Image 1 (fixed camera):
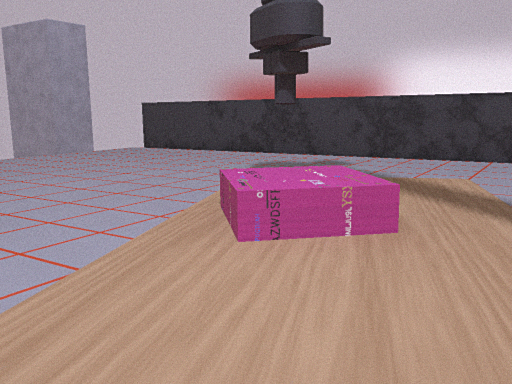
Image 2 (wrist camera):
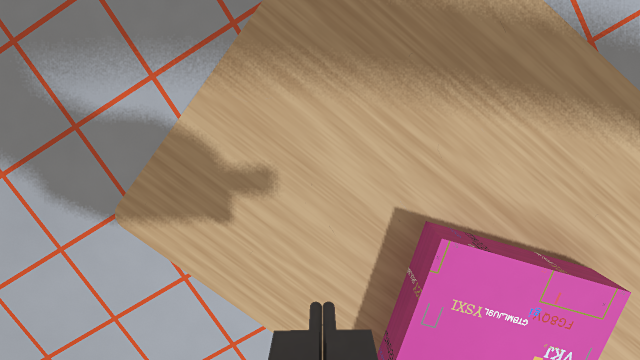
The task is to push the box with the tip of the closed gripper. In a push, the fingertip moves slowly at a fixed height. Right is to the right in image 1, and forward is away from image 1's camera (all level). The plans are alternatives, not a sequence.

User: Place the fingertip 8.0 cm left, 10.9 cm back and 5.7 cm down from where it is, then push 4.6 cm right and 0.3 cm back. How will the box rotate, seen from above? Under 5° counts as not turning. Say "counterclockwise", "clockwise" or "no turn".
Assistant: no turn

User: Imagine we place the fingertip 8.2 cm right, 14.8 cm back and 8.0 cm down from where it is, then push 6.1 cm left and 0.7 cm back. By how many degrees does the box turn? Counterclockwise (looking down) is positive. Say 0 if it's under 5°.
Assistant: -29

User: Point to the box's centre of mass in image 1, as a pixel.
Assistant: (297, 197)

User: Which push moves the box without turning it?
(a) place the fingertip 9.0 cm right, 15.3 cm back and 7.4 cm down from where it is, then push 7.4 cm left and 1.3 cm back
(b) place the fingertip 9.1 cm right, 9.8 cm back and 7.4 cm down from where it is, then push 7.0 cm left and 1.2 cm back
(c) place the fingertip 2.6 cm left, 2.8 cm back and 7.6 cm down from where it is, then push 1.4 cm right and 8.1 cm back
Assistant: (b)

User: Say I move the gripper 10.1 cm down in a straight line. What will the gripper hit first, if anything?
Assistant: The table

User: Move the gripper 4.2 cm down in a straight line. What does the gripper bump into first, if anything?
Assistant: Nothing

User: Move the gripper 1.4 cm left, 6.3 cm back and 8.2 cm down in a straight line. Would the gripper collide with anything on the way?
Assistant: Yes
